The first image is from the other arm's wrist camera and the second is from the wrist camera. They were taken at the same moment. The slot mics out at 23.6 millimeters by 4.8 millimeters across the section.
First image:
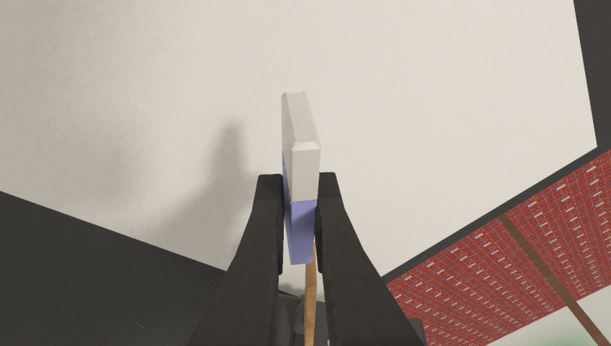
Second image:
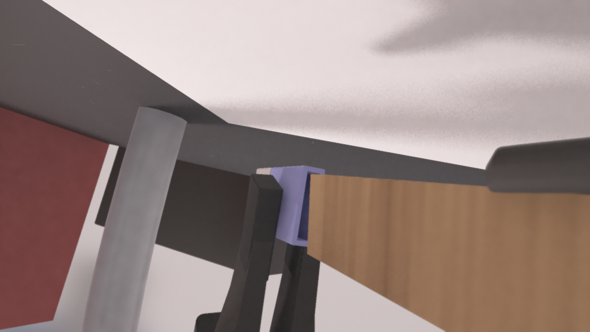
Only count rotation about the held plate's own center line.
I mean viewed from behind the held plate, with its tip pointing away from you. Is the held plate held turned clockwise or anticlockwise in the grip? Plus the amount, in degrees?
9° clockwise
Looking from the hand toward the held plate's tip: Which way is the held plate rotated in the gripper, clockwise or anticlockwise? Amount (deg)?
9° clockwise
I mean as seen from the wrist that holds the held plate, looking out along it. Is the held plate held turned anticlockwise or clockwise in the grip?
clockwise
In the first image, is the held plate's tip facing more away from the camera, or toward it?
toward
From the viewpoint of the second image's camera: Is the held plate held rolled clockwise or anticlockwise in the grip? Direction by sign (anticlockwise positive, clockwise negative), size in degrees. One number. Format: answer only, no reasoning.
-9
